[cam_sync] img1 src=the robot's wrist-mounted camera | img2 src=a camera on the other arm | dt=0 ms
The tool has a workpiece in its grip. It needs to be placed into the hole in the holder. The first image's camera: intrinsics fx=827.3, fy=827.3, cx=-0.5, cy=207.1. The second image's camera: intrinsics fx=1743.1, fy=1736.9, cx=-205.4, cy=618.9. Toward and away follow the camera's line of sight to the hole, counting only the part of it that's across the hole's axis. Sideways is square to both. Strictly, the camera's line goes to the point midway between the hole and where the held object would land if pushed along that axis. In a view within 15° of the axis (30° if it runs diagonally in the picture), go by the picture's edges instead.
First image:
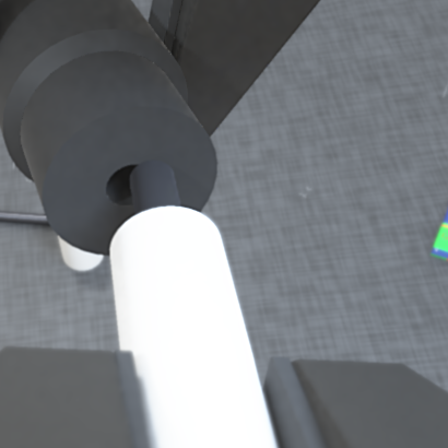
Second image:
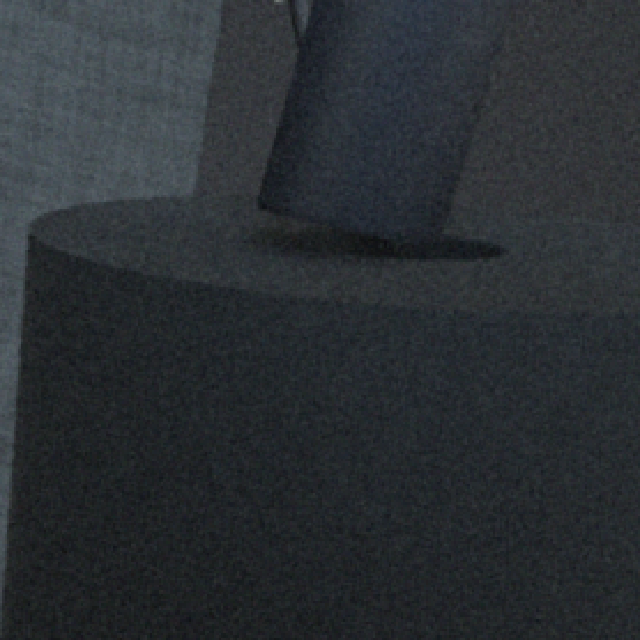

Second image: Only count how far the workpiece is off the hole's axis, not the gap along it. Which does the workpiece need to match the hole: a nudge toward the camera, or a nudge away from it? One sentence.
It needs a nudge away from the camera.
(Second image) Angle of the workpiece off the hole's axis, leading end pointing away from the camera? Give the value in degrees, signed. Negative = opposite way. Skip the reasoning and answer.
-7
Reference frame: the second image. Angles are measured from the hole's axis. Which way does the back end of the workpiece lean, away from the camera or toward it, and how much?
Away from the camera, 7 degrees.
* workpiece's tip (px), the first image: [151, 177]
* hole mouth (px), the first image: [130, 185]
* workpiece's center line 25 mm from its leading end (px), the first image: [195, 413]
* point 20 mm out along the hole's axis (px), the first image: [213, 350]
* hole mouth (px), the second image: [394, 243]
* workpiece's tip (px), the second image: [345, 228]
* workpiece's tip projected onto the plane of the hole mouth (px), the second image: [342, 250]
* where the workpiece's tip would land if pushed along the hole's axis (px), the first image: [150, 174]
